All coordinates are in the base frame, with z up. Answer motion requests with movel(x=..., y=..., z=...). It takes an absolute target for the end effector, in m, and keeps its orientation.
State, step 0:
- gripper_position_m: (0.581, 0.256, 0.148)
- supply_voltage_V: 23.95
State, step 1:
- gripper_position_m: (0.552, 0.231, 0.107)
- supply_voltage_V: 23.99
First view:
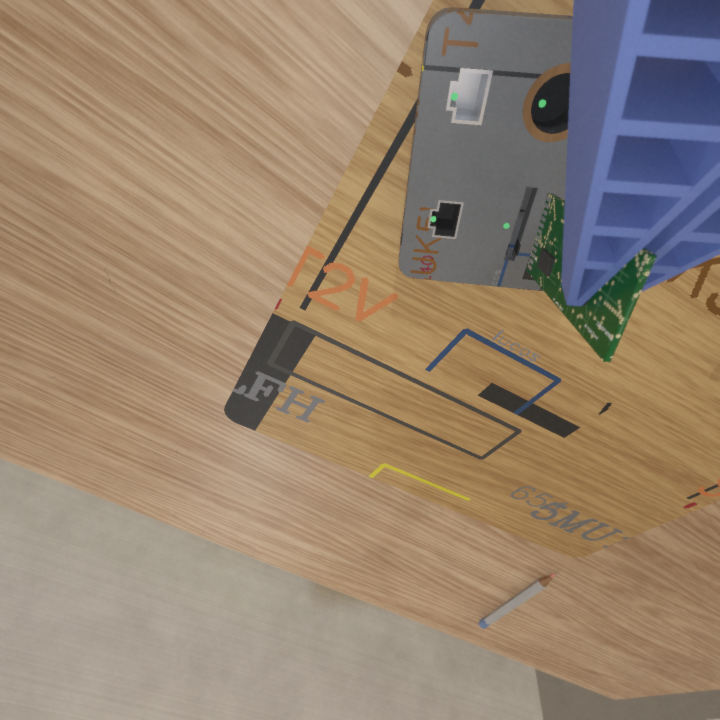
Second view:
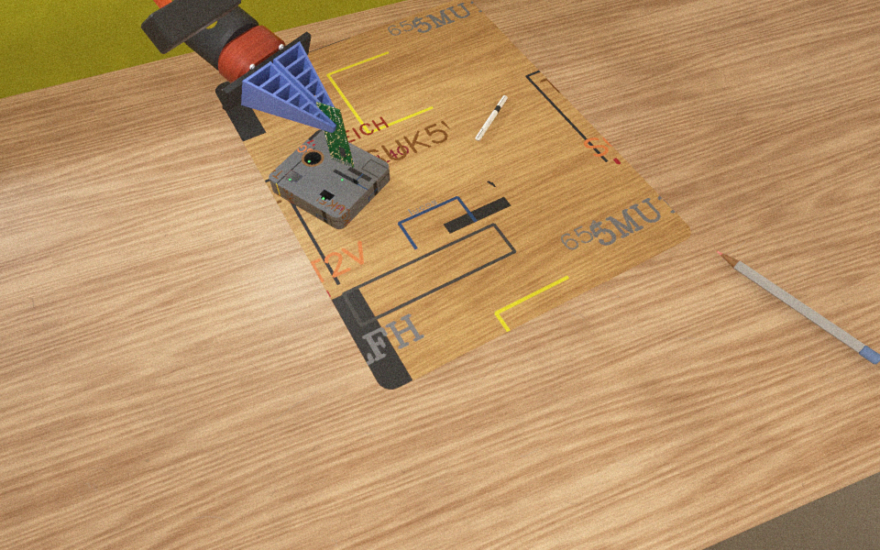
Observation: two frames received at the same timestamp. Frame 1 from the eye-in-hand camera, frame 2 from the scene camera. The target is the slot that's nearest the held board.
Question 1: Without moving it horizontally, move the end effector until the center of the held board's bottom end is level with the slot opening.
movel(x=0.552, y=0.231, z=0.095)
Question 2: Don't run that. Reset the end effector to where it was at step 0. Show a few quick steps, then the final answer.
Now at (0.552, 0.231, 0.107)
Move by (0.029, 0.025, 0.041)
x: 0.552 + 0.029 = 0.581
y: 0.231 + 0.025 = 0.256
z: 0.107 + 0.041 = 0.148
Final answer: movel(x=0.581, y=0.256, z=0.148)
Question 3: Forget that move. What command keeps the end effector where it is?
movel(x=0.552, y=0.231, z=0.107)
